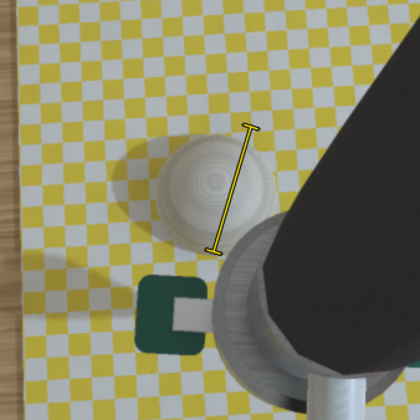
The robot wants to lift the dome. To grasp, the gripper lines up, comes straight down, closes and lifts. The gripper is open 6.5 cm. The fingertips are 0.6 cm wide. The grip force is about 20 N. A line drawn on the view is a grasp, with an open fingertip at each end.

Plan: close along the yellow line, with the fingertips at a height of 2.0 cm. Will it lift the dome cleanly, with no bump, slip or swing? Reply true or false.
false
